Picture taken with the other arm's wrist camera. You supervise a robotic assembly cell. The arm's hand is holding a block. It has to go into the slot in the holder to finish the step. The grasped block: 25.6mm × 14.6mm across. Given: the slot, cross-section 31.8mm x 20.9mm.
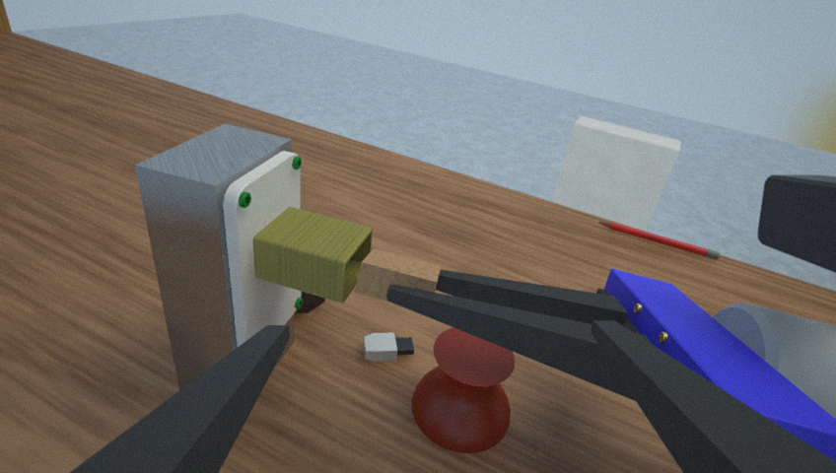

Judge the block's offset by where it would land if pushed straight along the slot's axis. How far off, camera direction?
7 mm too close to the camera.

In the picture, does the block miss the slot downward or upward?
It misses downward in the picture.

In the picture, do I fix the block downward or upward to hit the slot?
Fix it upward in the picture.

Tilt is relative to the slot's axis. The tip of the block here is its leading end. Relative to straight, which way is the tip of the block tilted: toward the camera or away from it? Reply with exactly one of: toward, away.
toward

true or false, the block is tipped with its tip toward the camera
true
